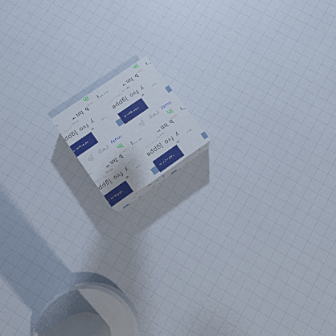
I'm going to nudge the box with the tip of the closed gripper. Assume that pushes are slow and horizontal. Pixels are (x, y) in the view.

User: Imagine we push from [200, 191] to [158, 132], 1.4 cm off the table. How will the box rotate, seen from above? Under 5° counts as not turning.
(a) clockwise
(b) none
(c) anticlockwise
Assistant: c
